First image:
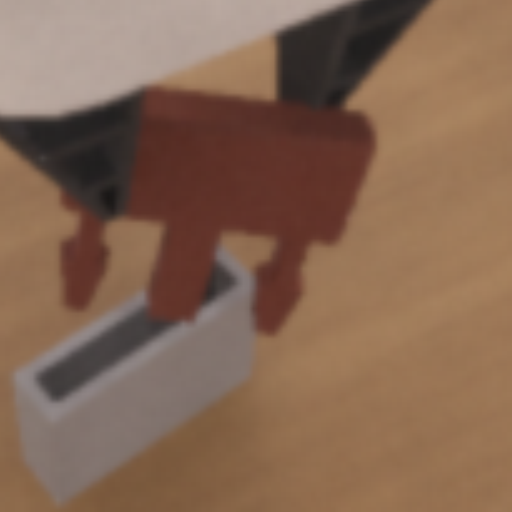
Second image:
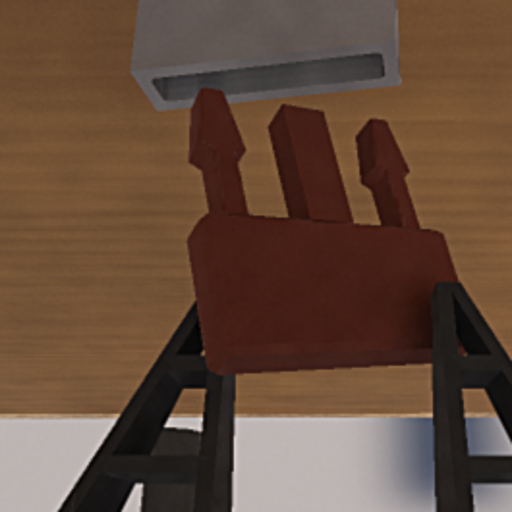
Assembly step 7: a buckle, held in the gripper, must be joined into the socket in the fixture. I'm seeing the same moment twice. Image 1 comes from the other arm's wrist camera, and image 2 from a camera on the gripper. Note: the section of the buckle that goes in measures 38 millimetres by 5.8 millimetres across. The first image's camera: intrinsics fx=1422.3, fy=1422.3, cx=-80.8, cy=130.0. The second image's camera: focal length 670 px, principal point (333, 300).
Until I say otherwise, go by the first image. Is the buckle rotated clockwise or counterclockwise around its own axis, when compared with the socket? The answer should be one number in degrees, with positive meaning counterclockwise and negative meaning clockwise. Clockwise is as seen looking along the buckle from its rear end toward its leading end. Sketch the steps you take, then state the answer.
Across its leading end, its midline runs from (63, 294) to (276, 322)
Matched to the socket, that would run from (85, 350) to (248, 269)
So it's rolled about 39° clockwise
Answer: -39

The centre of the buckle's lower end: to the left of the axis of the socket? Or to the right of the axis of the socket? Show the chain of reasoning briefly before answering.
Leading end at (169, 308), socket at (138, 329)
Gap along the axis ≈ 6.0 mm
Pushed straight in, it lands at (169, 328)
Its miss has a component of 30.8 px right
Scale that way ≈ 6.18 px/mm
Offset = 30.8 / 6.18 = 5.0 mm
Answer: Right

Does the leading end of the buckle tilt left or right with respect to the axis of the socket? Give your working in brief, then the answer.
Leading end at (169, 308)
30 mm back along its center line: (208, 176)
If it were straight, that would be at (173, 197)
The difference has a component of 35.0 px right
At about 7.0 px/mm, that's 35.0 / 7.0 = 5.0 mm
Its rear end leans asin(5.0 / 30) = 10° that way, so its leading end points left
Answer: Left

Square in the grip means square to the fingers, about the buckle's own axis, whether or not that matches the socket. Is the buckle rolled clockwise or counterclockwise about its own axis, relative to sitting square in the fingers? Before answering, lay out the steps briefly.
Across its leading end, its midline runs from (63, 294) to (276, 322)
Square in the fingers, that would run from (75, 336) to (259, 282)
So it's rolled about 29° clockwise
Answer: Clockwise

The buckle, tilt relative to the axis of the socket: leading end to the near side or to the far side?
Near side
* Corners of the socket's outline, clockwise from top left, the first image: (31, 376), (217, 257), (241, 282), (54, 404)
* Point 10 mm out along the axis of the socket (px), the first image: (138, 296)
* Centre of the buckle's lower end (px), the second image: (294, 116)
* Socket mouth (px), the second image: (267, 78)
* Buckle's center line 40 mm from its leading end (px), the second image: (351, 339)
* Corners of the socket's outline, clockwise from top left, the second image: (149, 78), (382, 52), (385, 77), (164, 101)
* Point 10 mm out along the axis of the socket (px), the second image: (265, 130)
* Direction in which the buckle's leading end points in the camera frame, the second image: [-0.22, -0.90, 0.38]
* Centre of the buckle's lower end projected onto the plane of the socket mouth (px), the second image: (295, 86)
